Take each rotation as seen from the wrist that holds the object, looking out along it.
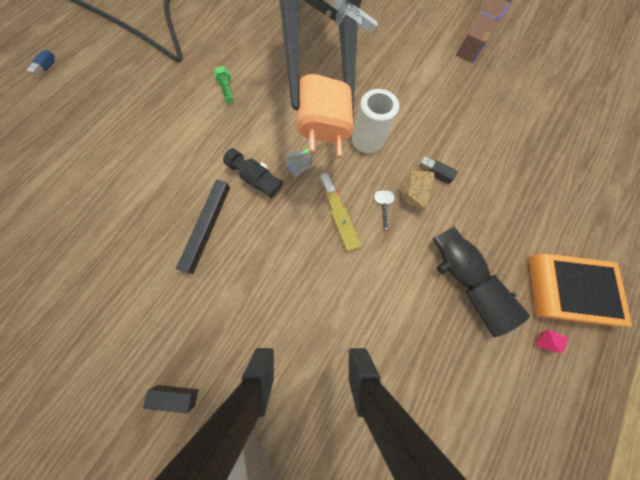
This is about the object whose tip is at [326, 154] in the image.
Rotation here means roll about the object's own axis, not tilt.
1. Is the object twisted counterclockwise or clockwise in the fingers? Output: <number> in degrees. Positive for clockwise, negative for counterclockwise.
12
